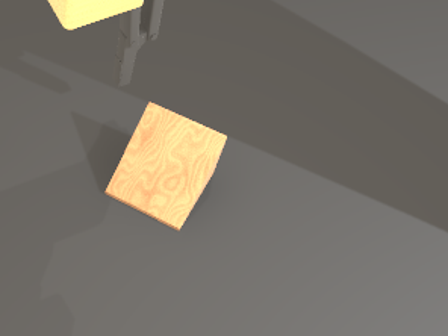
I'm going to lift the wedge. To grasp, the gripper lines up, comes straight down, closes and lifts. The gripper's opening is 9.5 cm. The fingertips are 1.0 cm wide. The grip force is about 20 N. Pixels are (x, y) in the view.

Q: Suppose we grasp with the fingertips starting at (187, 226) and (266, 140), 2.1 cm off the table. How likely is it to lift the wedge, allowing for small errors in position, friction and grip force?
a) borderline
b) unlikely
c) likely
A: b
